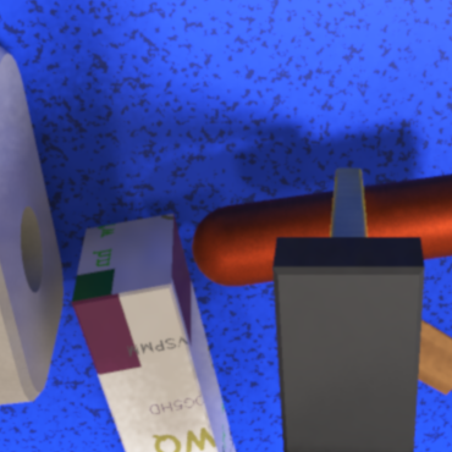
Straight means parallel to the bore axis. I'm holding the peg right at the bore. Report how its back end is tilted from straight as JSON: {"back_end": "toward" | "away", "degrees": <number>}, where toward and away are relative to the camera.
{"back_end": "toward", "degrees": 7}

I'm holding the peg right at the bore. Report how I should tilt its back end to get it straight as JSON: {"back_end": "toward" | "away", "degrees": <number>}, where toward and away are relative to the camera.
{"back_end": "away", "degrees": 7}

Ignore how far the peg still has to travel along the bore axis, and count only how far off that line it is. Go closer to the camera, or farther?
Farther.

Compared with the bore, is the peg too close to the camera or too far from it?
Too close

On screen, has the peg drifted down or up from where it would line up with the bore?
Down

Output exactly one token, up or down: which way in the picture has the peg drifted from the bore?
down

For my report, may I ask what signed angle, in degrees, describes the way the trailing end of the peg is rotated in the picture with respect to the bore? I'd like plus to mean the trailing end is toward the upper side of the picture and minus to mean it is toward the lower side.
+3°
